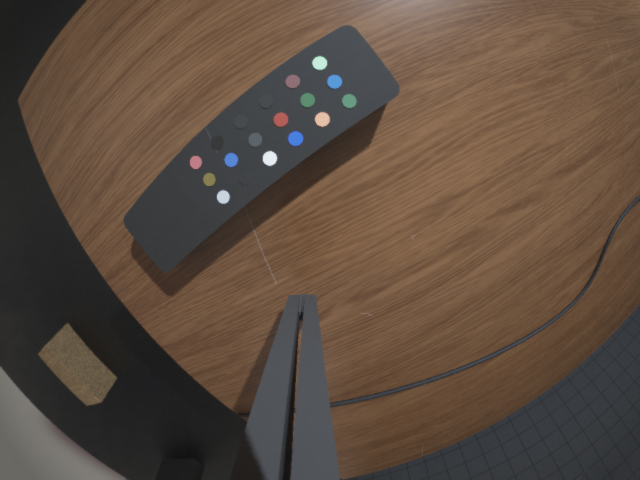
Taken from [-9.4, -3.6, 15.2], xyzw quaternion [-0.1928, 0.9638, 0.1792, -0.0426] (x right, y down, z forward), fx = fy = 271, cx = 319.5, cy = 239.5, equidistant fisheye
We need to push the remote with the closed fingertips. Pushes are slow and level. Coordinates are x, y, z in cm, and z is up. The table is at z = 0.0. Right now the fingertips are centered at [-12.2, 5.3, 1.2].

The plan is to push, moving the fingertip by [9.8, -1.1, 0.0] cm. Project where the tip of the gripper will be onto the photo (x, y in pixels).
[161, 227]

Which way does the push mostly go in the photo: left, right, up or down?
left

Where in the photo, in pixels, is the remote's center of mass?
[241, 153]

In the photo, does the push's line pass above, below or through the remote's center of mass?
Below it

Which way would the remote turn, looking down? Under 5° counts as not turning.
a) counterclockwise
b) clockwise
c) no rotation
b

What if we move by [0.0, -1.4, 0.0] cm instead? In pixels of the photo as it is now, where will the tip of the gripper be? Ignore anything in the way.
[311, 280]
